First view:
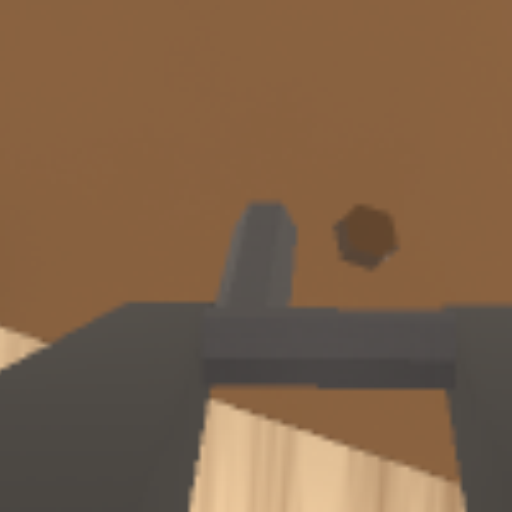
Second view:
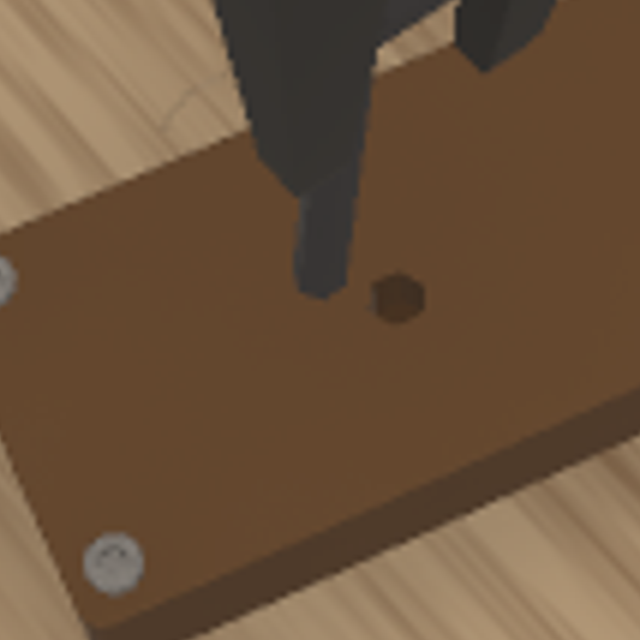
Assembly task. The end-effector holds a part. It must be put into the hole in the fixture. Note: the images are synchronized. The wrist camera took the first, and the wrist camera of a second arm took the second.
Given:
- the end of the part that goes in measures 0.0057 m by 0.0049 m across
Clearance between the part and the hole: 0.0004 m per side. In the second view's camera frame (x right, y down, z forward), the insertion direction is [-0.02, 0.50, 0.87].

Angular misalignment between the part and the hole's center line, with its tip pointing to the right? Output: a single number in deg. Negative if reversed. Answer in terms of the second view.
-8
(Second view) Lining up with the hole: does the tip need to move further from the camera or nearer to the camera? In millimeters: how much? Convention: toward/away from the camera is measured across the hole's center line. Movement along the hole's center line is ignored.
2.3 mm further
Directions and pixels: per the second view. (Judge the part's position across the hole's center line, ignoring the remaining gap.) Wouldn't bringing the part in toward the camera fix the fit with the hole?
No
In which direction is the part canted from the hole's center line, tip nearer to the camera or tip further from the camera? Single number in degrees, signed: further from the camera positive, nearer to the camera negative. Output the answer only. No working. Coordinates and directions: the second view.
-3
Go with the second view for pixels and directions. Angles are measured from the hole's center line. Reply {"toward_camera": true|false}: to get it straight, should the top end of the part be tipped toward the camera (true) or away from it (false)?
{"toward_camera": true}
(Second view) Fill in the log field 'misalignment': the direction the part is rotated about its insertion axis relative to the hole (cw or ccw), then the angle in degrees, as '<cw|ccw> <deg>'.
ccw 16
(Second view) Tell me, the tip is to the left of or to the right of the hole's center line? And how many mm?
7.7 mm left
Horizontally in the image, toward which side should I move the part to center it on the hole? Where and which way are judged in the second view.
The right.
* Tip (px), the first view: x=265, y=227
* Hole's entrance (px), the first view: x=365, y=237
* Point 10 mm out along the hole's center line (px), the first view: x=351, y=256
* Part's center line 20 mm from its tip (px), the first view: x=257, y=277
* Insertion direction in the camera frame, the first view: [0.16, -0.14, 0.98]
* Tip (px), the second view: x=318, y=278
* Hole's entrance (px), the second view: x=397, y=298
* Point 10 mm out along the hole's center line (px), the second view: x=392, y=253
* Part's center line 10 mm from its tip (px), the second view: x=325, y=224
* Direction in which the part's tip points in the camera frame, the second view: [-0.16, 0.56, 0.81]
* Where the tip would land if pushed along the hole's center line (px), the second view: x=326, y=327
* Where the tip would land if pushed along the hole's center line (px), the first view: x=286, y=209
